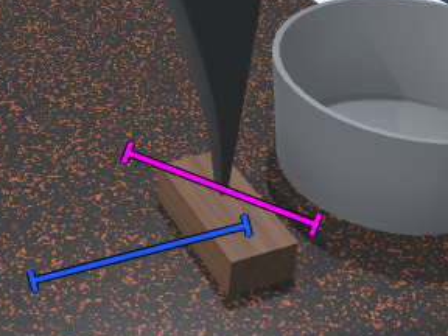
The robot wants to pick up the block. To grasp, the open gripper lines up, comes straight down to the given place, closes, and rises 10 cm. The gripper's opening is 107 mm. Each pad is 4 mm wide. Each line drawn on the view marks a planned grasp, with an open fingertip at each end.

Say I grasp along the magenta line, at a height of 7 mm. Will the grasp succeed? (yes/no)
no
